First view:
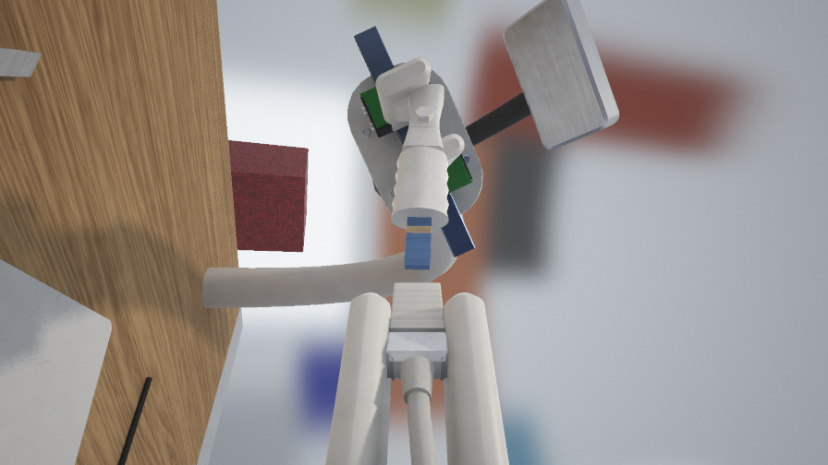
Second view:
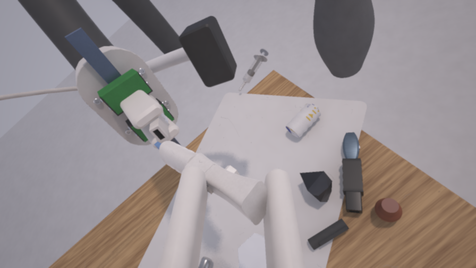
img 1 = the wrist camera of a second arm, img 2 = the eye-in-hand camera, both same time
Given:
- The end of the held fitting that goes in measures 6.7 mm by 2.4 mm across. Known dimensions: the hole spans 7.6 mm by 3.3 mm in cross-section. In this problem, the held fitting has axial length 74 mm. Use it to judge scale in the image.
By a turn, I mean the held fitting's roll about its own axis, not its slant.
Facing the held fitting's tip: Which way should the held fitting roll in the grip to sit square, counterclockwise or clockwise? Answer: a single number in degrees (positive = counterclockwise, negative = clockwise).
+36

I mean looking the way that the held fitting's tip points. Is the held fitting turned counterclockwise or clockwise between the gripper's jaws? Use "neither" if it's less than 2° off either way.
counterclockwise

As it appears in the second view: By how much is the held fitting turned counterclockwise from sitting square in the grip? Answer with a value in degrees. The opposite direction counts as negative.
+36

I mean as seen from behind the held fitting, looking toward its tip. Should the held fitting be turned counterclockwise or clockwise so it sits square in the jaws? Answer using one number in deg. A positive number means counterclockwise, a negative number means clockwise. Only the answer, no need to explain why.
-36
